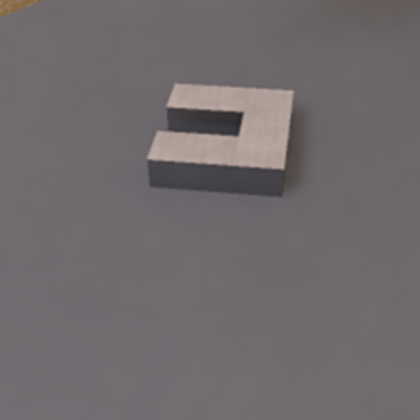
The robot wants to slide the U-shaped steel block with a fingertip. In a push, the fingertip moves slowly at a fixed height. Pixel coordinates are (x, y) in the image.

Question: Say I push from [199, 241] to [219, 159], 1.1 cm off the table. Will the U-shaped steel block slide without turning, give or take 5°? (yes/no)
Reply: yes
